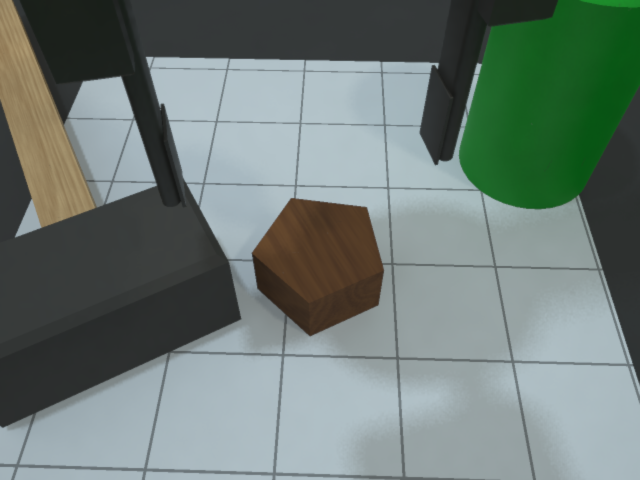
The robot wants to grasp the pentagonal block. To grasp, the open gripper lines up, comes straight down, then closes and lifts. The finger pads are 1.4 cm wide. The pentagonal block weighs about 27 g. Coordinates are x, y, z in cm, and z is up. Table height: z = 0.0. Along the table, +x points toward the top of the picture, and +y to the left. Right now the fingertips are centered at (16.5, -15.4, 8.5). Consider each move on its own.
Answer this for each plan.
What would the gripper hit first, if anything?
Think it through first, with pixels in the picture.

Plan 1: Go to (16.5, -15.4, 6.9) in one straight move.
Path of the gripper's tip: (309, 168) to (309, 205)
Height above the table: 8.5 cm to 6.9 cm
Nothing is in the way.
Answer: Nothing

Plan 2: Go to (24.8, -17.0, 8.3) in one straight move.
Path of the gripper's tip: (309, 168) to (353, 14)
Height above the table: 8.5 cm to 8.3 cm
Nothing is in the way.
Answer: Nothing
